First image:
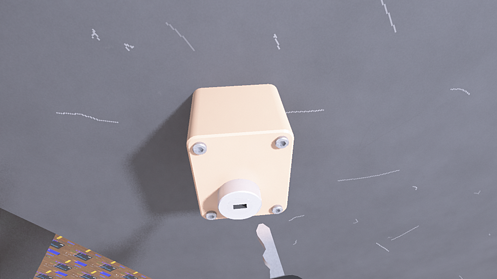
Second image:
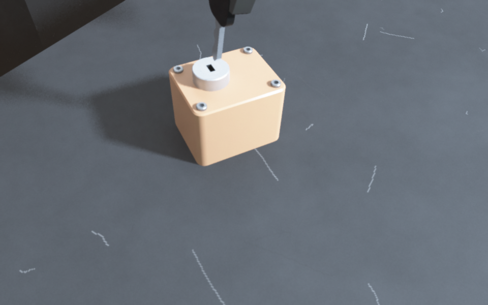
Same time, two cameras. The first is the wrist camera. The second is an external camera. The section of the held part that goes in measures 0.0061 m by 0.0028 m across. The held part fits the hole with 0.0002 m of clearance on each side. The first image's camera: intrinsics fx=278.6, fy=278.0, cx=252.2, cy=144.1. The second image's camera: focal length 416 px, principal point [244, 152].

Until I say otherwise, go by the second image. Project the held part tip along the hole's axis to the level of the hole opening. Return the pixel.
[216, 76]

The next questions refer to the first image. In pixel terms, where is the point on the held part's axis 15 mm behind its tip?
[269, 256]

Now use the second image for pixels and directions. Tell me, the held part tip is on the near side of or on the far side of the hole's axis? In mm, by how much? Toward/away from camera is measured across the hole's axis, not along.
8 mm to the near side

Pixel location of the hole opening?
[210, 68]

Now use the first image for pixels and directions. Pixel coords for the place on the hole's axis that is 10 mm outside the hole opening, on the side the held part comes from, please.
[241, 224]

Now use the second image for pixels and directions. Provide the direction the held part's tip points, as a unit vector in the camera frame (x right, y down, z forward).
[-0.13, 0.59, 0.80]

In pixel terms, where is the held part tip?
[216, 59]

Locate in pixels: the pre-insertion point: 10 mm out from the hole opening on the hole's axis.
[210, 52]

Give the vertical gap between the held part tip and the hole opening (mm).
11

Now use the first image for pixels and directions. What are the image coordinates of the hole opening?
[240, 206]

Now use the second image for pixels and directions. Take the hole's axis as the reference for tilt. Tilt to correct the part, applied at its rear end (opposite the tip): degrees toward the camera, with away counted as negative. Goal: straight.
-5°

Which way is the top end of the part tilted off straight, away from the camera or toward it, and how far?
Toward the camera, 5 degrees

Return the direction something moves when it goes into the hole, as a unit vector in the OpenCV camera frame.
[-0.03, 0.66, 0.75]

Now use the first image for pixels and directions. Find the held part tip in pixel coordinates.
[260, 225]

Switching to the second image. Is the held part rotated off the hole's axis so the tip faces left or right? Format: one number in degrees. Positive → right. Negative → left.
-5

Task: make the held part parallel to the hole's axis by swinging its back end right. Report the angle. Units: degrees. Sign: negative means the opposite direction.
-5

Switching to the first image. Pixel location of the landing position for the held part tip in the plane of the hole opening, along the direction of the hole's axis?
[257, 205]

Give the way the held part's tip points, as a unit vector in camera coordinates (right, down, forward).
[-0.22, -0.57, 0.79]

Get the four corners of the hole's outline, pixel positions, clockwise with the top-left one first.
[233, 204], [246, 203], [246, 207], [233, 209]
